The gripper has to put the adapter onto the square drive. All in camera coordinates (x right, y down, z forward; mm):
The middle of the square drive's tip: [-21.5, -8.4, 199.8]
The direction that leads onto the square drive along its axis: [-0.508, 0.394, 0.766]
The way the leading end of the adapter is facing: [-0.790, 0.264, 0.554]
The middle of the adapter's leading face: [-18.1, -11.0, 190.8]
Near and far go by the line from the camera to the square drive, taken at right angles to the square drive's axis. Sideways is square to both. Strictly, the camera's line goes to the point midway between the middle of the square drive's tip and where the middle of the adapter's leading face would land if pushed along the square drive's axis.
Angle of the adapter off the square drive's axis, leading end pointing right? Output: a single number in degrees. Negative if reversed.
-18
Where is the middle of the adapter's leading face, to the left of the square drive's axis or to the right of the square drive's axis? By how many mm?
left, 0.4 mm
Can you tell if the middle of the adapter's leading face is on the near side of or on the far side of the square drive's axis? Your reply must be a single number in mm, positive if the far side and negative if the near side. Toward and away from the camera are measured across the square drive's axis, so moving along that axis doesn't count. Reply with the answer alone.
-2.5
